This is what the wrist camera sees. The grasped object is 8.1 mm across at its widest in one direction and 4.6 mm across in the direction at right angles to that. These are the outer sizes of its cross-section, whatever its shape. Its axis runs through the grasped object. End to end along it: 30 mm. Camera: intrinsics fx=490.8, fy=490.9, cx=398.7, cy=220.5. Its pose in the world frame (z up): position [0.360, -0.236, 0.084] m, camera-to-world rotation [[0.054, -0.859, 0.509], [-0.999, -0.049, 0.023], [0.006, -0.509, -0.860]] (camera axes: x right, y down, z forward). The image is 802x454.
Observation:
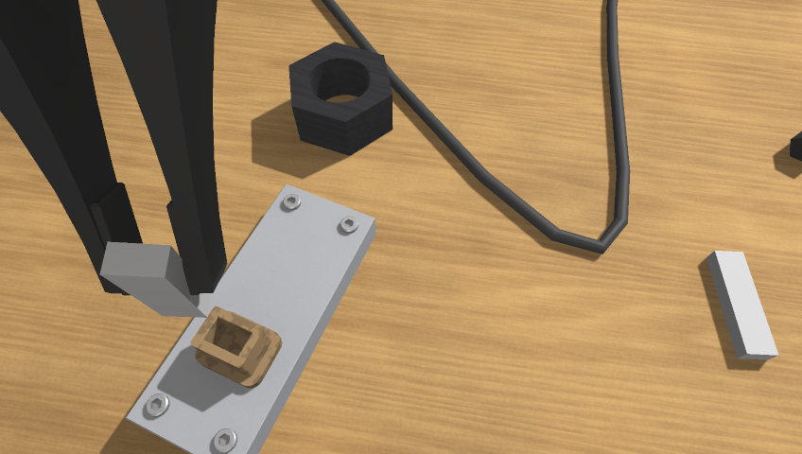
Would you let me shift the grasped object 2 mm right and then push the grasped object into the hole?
No. Tilt the grasped object's upper end 9° left and 9° up in the image, pivoting on its tip. Turn it 24° clockwise, as seen from its upper end. Then make that move, and guide it straight in.
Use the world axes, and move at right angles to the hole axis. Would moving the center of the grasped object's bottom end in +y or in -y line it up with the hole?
-y
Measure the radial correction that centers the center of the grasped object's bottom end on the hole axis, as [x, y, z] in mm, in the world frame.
[0.4, -1.5, 0.0]
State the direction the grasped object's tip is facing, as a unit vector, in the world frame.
[0.15, 0.17, -0.97]
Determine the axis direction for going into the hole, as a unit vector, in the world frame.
[0.00, 0.00, -1.00]
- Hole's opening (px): (227, 336)
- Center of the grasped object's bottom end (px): (187, 304)
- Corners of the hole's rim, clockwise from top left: (217, 317), (251, 332), (237, 355), (202, 339)
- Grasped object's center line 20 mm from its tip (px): (157, 278)
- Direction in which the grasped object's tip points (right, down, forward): [-0.17, 0.36, 0.92]
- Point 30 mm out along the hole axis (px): (176, 283)
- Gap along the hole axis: 20 mm
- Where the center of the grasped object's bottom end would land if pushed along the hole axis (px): (220, 337)
